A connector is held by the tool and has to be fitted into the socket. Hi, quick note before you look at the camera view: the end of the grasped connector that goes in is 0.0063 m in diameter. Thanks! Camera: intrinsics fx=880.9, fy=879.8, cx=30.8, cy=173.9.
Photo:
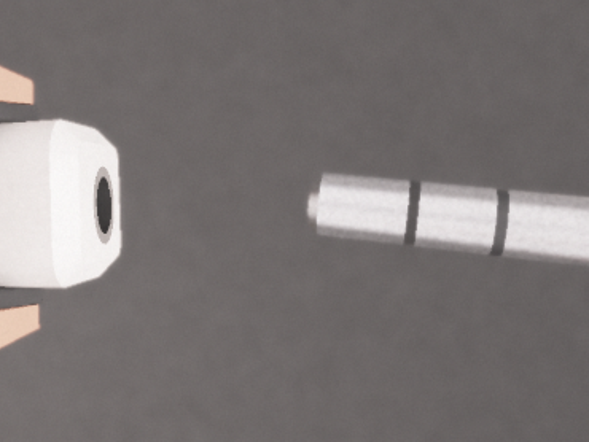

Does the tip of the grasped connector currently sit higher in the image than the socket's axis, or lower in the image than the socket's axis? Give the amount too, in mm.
0.2 mm lower

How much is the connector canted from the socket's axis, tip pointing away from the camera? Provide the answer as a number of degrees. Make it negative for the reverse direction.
+2

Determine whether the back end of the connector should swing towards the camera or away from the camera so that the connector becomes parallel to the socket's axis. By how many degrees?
2° away

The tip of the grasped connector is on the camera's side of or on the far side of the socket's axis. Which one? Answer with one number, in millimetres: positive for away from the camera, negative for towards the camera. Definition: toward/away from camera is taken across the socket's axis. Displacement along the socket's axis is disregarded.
-6.2

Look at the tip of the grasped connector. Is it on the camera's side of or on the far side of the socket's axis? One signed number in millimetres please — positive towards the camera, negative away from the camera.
+6.2

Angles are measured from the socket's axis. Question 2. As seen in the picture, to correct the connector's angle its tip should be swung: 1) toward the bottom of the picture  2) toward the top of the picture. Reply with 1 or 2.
1

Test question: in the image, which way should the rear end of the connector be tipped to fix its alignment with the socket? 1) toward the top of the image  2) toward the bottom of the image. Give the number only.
1

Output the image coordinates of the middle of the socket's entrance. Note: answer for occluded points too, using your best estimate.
(103, 205)

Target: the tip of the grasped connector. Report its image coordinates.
(310, 202)

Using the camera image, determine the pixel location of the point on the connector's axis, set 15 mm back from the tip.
(474, 219)

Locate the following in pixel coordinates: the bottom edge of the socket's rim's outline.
(104, 234)

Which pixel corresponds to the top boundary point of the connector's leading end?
(312, 180)

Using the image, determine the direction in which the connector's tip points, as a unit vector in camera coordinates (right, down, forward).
[-0.92, -0.10, 0.37]

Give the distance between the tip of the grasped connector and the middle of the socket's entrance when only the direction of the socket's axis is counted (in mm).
23.4

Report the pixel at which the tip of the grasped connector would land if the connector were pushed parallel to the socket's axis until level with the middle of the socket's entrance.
(89, 207)
